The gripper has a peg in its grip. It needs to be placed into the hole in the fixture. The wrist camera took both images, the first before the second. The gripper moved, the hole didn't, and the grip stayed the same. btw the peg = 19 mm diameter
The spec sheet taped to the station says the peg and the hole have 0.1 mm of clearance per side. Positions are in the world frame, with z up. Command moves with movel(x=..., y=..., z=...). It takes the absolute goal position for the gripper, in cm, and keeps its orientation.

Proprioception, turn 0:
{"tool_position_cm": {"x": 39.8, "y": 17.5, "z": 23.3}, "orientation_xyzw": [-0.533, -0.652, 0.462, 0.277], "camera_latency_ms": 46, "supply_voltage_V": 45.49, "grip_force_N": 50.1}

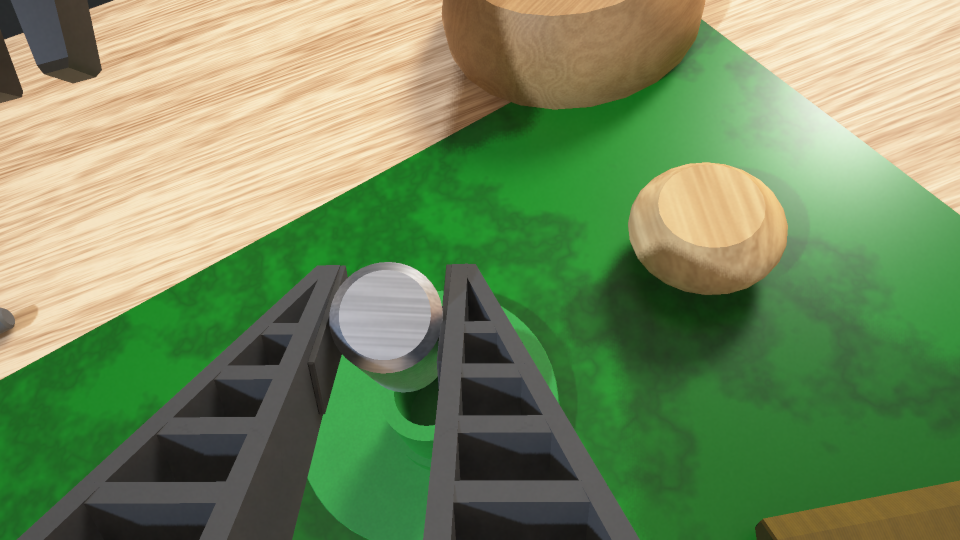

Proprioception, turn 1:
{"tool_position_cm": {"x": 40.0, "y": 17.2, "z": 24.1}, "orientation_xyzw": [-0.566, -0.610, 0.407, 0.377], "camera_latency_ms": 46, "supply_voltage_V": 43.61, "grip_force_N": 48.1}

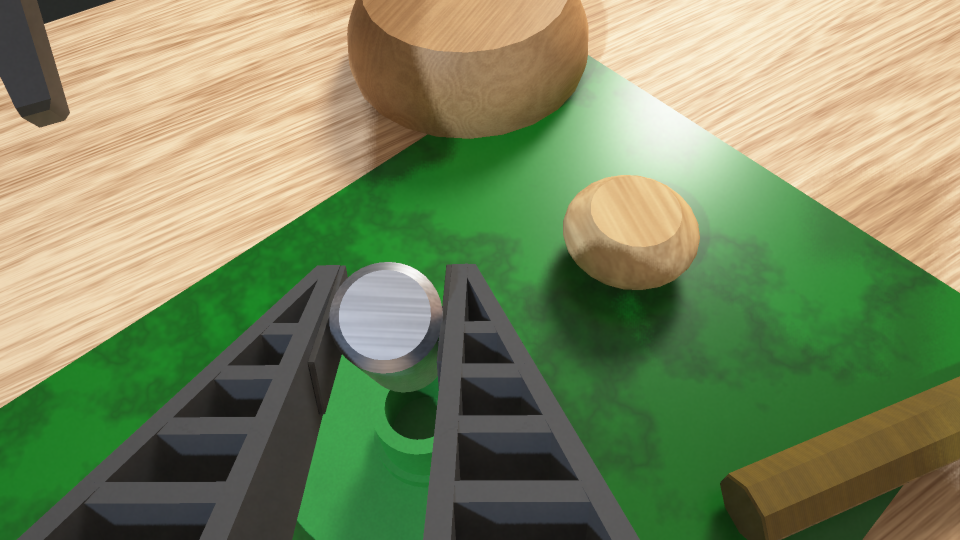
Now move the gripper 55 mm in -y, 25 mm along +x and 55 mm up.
movel(x=42.5, y=11.7, z=29.6)
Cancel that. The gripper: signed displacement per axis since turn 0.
{"x": 0.2, "y": -0.3, "z": 0.8}
